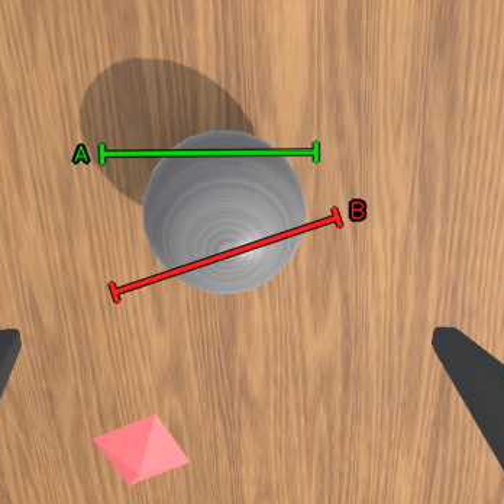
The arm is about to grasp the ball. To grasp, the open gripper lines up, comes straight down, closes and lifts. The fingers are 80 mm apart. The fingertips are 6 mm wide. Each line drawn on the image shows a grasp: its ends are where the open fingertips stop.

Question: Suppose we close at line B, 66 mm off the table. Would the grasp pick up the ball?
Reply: No.
